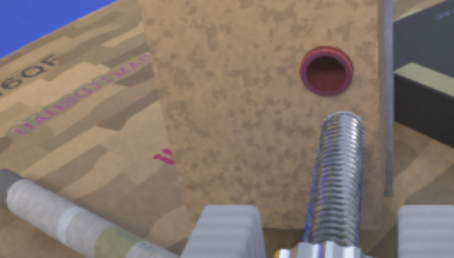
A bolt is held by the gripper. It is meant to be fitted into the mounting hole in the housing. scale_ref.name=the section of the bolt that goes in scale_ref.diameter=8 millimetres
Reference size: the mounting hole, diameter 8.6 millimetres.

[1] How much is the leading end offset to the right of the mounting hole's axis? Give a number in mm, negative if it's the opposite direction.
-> 6
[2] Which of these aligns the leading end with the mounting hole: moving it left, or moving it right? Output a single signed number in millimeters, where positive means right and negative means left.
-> -6
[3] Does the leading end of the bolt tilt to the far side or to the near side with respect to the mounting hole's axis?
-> far side
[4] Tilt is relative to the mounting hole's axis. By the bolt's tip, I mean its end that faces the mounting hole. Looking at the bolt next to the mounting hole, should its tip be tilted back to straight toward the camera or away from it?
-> Its tip should be tilted back toward the camera.
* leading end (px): x=343, y=128
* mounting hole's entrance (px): x=325, y=74
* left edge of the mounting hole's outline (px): x=306, y=69
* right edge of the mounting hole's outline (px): x=345, y=78
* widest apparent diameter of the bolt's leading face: 42 px
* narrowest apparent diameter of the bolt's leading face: 36 px
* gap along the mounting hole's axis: 21 mm
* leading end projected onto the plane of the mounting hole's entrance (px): x=352, y=74
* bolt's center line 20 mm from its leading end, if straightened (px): x=331, y=196
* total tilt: 2.5°
